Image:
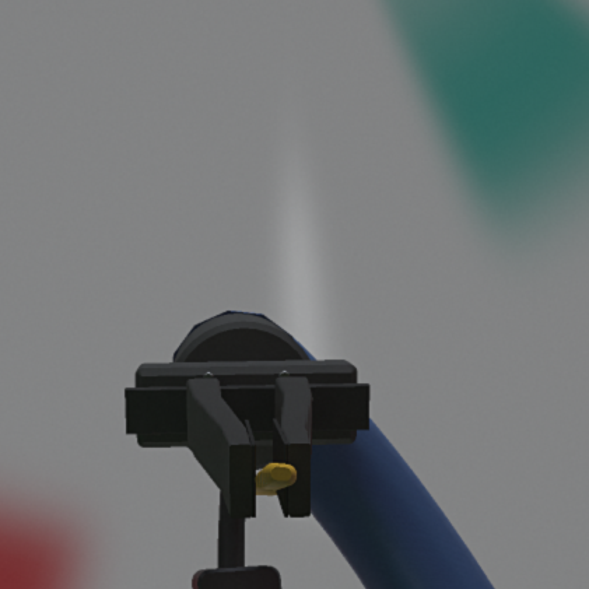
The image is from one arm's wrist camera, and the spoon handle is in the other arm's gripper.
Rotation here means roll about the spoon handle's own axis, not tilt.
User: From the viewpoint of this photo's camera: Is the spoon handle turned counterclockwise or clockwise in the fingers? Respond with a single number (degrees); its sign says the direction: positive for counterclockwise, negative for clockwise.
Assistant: -6
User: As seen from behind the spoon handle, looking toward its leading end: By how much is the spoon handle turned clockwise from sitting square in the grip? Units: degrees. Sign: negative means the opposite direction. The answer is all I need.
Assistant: -6
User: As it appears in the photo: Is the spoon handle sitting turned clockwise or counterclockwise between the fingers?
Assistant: clockwise
